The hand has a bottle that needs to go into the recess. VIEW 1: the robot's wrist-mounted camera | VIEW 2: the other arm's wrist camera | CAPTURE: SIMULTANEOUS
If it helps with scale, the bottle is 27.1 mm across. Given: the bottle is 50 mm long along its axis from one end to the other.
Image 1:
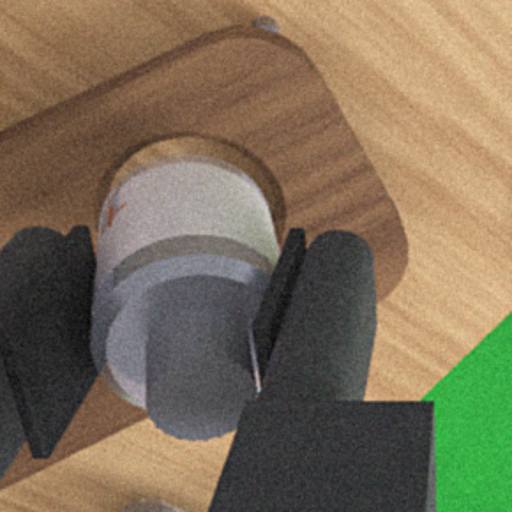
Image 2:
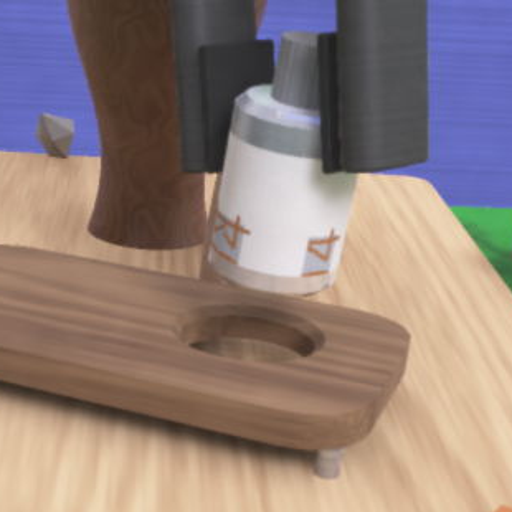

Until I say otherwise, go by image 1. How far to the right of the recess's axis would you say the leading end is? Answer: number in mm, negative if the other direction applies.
-0.8
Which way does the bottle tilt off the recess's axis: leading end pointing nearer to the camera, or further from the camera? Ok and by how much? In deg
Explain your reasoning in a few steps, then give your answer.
Leading end at [187, 221]
30 mm back along its center line: [195, 316]
If it were straight, that would be at [177, 319]
The difference has a component of 3.7 px nearer to the camera
At about 5.78 px/mm, that's 3.7 / 5.78 = 0.6 mm
Its rear end leans asin(0.6 / 30) = 1° that way, so its leading end points further from the camera
Final answer: Further, 1 degree
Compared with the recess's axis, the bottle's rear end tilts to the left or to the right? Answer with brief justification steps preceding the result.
Leading end at [187, 221]
30 mm back along its center line: [195, 316]
If it were straight, that would be at [177, 319]
The difference has a component of 17.7 px to the right
At about 7.37 px/mm, that's 17.7 / 7.37 = 2.4 mm
Its rear end leans asin(2.4 / 30) = 5° that way, so its leading end points to the left
Final answer: Right
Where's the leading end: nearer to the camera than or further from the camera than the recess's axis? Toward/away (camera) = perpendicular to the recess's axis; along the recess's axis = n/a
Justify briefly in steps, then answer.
Image 1: leading end at [187, 221], recess at [192, 215]
Image 2: leading end at [269, 276], recess at [247, 331]
Let g be the gap along the axis, d the offset away from image 1's camera, and s the offset to the right in image 1
s ≈ -0.8 mm
In image 1 it looks 1.1 mm out along the axis: 0.47 g + 0.88 d = 1.1
In image 2 it looks 12.3 mm out along the axis: 0.93 g - 0.22 d - 0.28 s = 12.3
Solving: g = 11.8 mm, d = -5.0 mm
Final answer: Nearer
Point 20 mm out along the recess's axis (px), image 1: [187, 271]
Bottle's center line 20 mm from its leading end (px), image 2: [287, 186]
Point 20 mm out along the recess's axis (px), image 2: [258, 242]
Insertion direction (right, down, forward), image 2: [-0.05, 0.89, 0.45]
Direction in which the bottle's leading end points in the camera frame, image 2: [-0.11, 0.86, 0.50]
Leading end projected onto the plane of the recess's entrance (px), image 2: [263, 327]
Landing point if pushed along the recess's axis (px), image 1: [190, 191]
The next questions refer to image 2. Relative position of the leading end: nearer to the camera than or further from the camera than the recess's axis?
Further
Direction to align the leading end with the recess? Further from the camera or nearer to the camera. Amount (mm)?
Nearer, 3.7 mm
